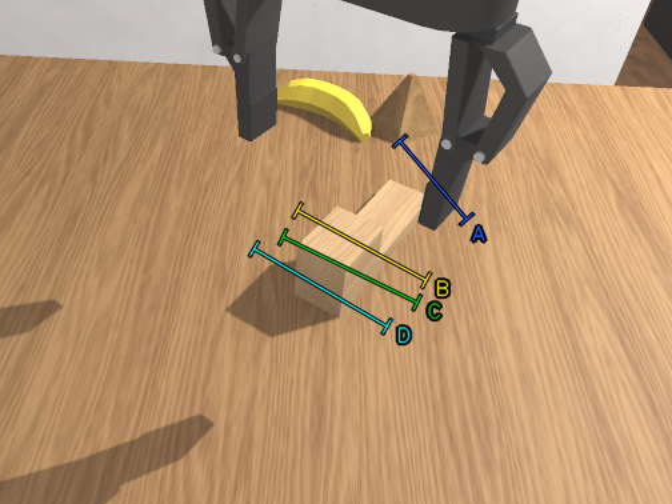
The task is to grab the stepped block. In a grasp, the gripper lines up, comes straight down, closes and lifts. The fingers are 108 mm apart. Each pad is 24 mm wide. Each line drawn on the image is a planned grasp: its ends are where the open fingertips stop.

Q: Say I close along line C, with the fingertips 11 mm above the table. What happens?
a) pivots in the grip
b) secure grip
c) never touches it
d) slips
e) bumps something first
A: b
